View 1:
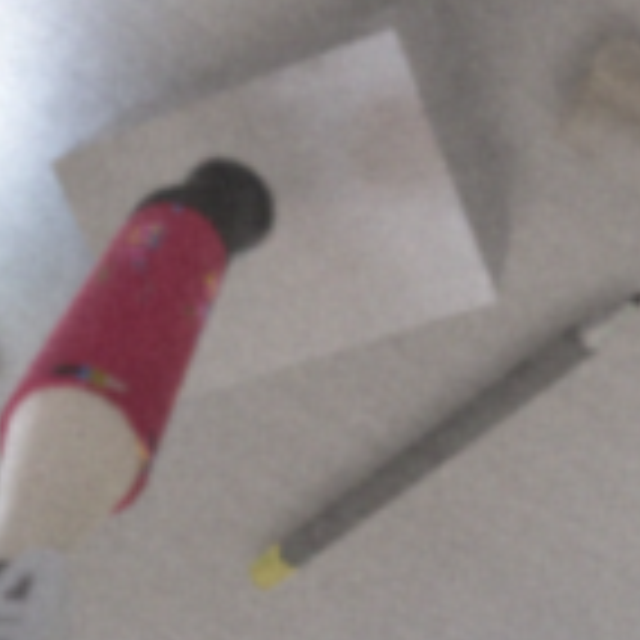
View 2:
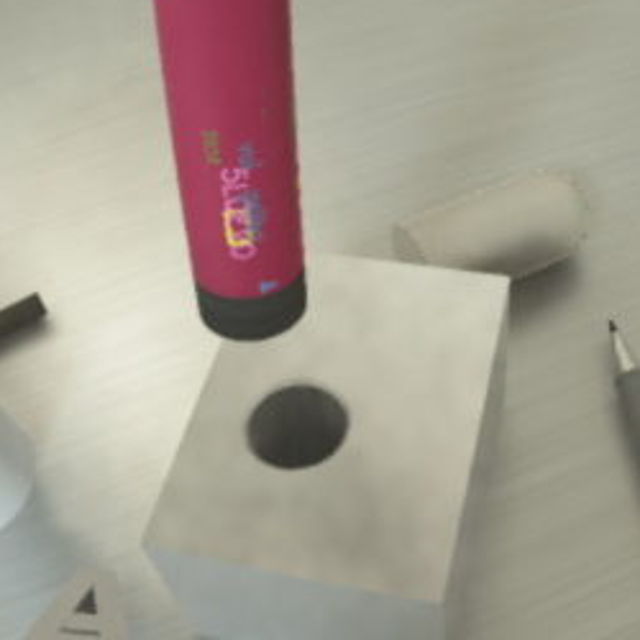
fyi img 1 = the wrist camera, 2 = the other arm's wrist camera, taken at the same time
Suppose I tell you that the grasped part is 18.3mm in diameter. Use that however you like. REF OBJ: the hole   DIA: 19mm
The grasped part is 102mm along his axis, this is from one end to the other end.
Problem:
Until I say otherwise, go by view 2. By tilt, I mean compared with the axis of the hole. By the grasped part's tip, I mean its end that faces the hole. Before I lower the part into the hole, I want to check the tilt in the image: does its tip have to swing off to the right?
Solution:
Yes
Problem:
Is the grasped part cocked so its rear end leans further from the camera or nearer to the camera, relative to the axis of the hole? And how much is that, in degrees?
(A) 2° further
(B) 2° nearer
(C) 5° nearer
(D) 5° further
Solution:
D
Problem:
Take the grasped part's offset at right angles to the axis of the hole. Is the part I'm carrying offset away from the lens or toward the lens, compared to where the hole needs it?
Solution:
It's offset away from the lens.
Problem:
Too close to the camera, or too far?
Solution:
Too far.
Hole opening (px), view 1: (223, 209)
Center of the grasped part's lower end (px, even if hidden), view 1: (181, 237)
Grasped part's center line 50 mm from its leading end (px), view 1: (110, 374)
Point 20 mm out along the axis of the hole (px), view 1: (190, 247)
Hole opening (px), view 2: (295, 423)
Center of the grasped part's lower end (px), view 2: (253, 307)
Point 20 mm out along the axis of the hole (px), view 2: (278, 356)
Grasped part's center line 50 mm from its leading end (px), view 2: (224, 34)
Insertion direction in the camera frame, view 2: [0.02, 0.63, 0.77]
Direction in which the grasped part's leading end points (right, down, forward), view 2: [-0.04, 0.72, 0.69]
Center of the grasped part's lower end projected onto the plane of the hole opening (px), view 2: (279, 405)
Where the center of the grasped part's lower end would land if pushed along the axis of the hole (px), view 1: (229, 184)
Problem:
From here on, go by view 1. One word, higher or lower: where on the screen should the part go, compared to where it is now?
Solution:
lower
